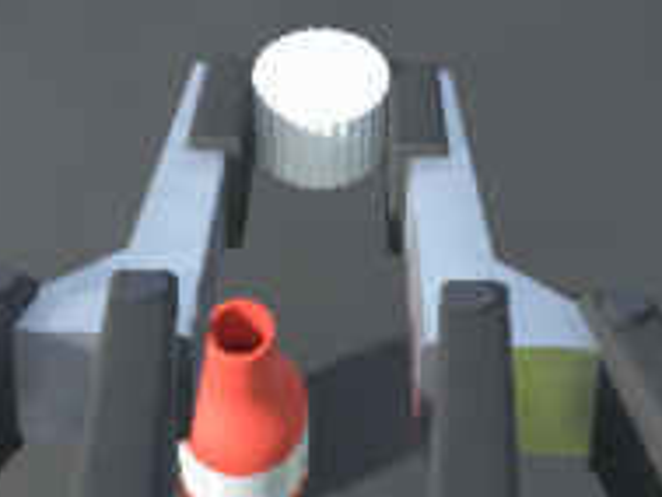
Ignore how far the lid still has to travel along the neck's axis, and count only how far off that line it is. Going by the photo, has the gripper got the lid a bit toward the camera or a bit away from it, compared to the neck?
A bit toward the camera, 6 mm.
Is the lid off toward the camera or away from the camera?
toward the camera
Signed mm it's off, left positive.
-13 mm
